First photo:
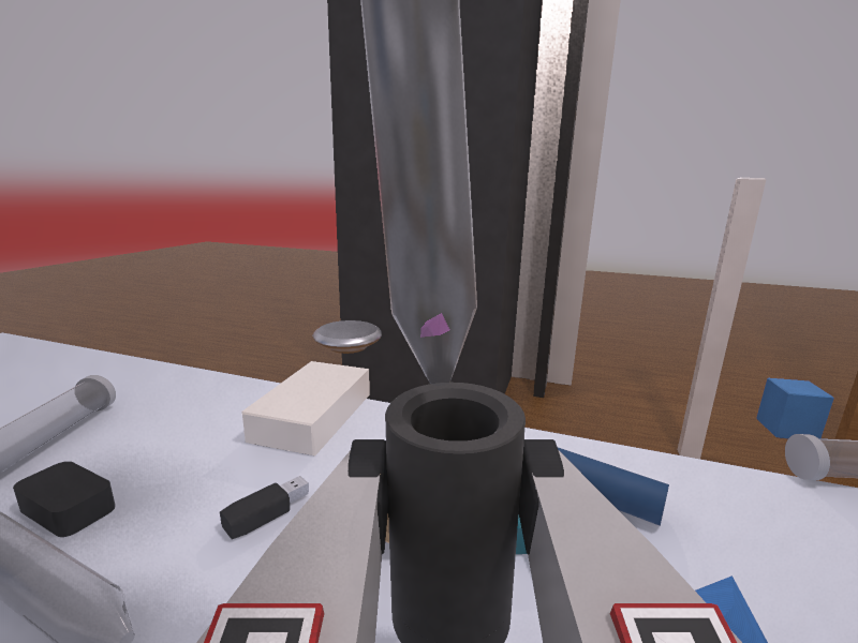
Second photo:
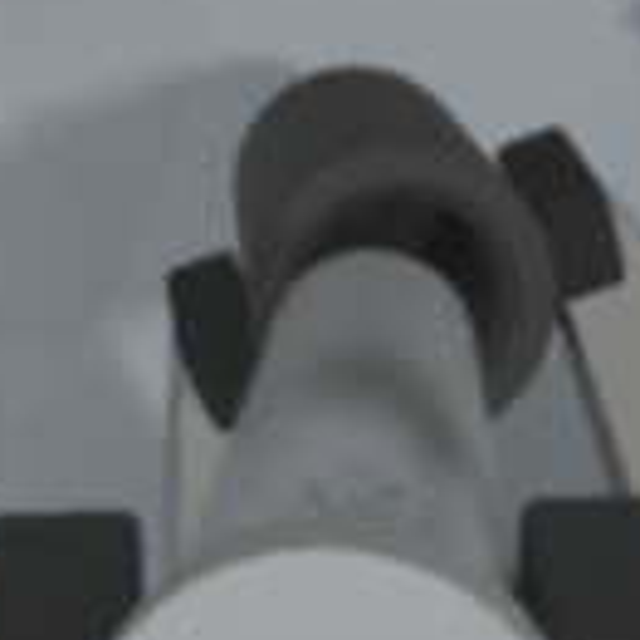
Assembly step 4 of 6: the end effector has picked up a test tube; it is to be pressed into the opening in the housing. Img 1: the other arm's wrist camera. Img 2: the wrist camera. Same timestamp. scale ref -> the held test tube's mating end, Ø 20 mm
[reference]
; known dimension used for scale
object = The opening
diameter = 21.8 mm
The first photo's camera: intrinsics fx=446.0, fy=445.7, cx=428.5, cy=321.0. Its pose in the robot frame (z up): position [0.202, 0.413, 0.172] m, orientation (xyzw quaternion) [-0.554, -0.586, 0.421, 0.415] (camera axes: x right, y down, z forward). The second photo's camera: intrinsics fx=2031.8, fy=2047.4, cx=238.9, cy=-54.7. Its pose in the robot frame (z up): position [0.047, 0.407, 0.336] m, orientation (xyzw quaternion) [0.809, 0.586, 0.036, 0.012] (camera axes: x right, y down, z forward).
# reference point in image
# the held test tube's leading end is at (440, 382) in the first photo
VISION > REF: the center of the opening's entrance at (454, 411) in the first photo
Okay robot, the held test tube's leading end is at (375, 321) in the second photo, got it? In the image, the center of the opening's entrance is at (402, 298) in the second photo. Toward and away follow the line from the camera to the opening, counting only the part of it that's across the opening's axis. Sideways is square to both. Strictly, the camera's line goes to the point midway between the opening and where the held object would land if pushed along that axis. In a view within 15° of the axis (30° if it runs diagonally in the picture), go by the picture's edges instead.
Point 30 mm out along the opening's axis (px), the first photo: (457, 292)
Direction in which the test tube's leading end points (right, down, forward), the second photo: [0.08, 0.00, 1.00]
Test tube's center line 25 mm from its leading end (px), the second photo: (370, 371)
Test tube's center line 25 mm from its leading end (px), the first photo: (431, 279)
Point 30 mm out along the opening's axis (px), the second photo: (436, 377)
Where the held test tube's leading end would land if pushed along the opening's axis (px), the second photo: (368, 303)
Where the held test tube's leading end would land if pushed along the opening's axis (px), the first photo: (439, 409)
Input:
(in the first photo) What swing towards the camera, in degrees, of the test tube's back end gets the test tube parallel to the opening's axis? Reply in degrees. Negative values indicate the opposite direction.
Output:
5.8
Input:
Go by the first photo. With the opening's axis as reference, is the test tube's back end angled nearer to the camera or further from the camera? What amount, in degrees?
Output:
5.8 degrees further
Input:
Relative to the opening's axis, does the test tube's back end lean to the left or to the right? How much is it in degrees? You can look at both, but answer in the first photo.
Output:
4.8 degrees left
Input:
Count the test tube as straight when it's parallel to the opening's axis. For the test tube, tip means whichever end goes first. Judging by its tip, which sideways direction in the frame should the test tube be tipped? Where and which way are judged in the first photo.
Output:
Left
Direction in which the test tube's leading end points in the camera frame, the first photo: [0.08, 0.98, 0.20]
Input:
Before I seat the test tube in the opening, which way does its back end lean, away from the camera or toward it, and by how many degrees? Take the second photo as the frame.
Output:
Toward the camera, by 6.1 degrees.
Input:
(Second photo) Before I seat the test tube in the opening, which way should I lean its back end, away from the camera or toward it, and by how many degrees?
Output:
Away from the camera, by 6.1 degrees.
